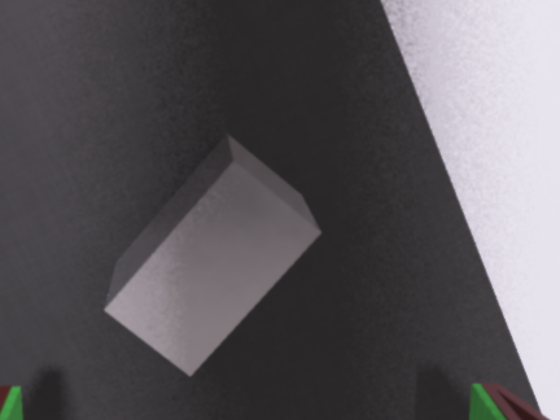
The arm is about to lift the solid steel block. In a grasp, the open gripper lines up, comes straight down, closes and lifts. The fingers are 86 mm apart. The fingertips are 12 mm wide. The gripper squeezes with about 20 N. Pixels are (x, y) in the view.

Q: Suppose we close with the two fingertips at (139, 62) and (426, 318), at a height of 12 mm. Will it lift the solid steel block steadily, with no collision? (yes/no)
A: yes
